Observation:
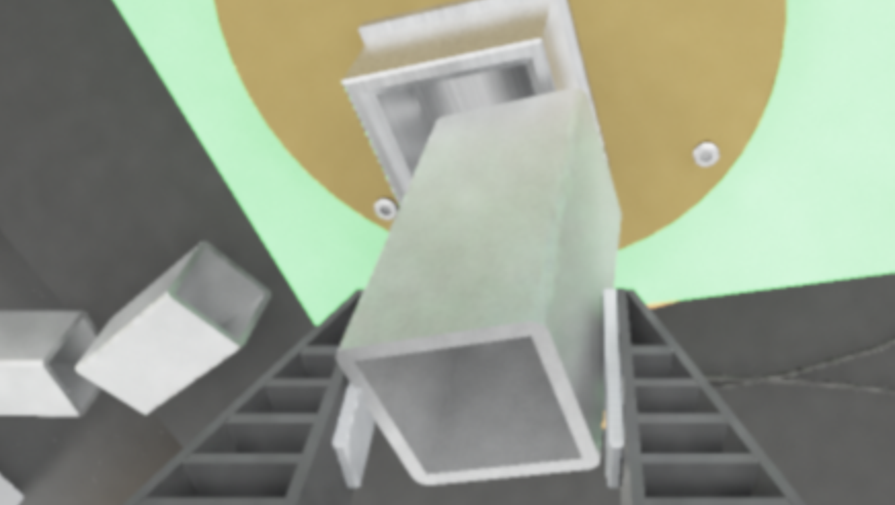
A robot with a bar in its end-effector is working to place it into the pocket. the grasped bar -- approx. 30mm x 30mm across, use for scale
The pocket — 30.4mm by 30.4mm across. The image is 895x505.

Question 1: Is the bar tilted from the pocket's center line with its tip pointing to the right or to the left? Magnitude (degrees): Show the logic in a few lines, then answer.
Tip at (531, 172)
50 mm back along its center line: (488, 348)
If it were straight, that would be at (488, 348)
The difference has a component of 0.0 px to the right
At about 6.61 px/mm, that's 0.0 / 6.61 = 0.0 mm
Its rear end leans asin(0.0 / 50) = 0° that way
Answer: 0 degrees
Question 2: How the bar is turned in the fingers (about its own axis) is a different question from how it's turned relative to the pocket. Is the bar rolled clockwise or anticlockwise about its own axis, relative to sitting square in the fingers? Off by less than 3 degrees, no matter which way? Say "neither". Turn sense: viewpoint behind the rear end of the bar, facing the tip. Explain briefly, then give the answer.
Across its tip, its midline runs from (460, 186) to (605, 157)
Square in the fingers, that would run from (455, 168) to (607, 175)
So it's rolled about 16° anticlockwise
Answer: anticlockwise
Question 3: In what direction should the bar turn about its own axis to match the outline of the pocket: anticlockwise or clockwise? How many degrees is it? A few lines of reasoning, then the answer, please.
Across its tip, its midline runs from (460, 186) to (605, 157)
Matched to the pocket, that would run from (459, 184) to (605, 159)
So it's rolled about 1° anticlockwise
Answer: 1 degree clockwise
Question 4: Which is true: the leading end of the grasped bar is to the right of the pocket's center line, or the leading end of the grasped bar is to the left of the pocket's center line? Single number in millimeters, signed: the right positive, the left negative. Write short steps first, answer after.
Tip at (531, 172), pocket at (473, 155)
Gap along the axis ≈ 3.2 mm
Pushed straight in, it lands at (533, 163)
Its miss has a component of 59.7 px to the right
Scale that way ≈ 5.09 px/mm
Offset = 59.7 / 5.09 = 11.7 mm
Answer: 11.7
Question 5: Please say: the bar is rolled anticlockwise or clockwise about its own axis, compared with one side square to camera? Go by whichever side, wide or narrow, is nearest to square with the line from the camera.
anticlockwise
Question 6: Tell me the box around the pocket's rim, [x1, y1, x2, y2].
[372, 68, 566, 228]
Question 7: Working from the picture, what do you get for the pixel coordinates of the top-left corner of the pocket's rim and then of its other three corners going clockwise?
(372, 99), (524, 68), (566, 206), (430, 228)
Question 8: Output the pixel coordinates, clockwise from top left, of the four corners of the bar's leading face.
(431, 119), (585, 85), (623, 221), (485, 245)
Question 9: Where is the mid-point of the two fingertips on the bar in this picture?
(497, 310)
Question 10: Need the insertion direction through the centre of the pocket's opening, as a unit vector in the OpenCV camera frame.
[0.09, -0.69, 0.72]
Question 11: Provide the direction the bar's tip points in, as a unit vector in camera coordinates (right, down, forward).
[0.09, -0.69, 0.72]
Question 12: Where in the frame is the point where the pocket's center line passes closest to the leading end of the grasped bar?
(470, 164)
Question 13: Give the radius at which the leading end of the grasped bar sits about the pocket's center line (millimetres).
12.0
